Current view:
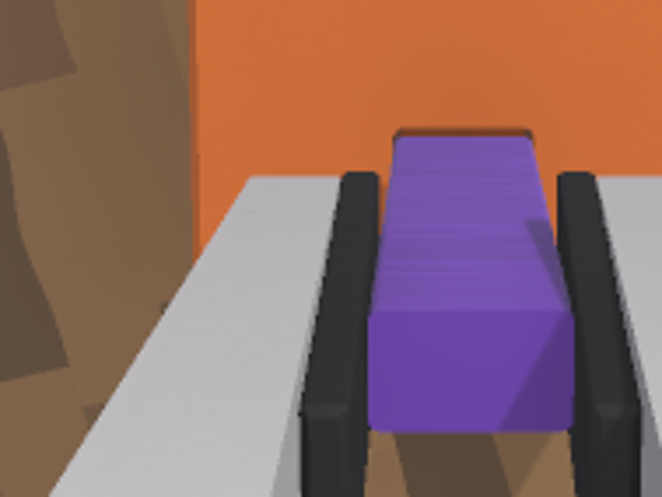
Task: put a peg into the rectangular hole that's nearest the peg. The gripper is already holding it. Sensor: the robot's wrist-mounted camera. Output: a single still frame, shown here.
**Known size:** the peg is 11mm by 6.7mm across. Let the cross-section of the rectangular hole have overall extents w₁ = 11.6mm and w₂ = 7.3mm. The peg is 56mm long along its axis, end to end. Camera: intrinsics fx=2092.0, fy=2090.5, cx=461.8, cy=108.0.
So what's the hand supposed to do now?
It's lined up and straight, so push it straight in.
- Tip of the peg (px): (463, 178)
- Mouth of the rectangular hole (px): (463, 171)
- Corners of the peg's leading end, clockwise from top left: (394, 137), (532, 137), (531, 219), (394, 219)
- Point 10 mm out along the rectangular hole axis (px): (463, 195)
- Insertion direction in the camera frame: [0.00, -0.15, 0.99]
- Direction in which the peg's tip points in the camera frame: [-0.01, -0.15, 0.99]
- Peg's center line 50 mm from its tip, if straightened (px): (463, 341)
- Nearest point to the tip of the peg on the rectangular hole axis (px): (463, 180)
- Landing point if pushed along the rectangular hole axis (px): (463, 169)
